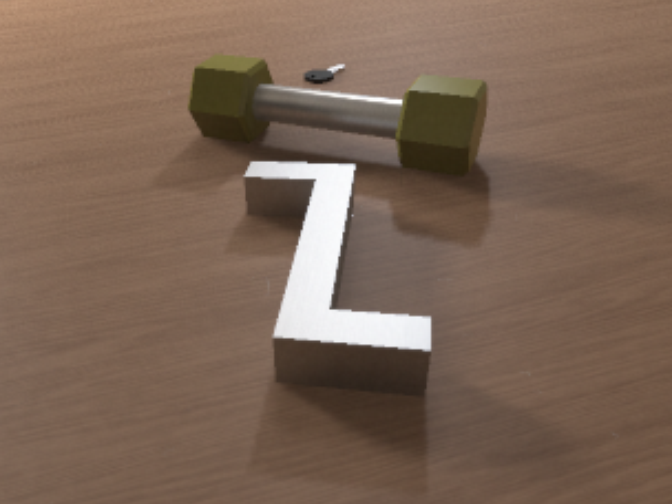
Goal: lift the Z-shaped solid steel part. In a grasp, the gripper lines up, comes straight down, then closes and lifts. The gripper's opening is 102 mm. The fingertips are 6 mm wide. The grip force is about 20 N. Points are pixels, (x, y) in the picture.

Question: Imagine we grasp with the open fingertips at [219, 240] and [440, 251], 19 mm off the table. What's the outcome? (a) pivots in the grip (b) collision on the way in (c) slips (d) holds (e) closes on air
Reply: d
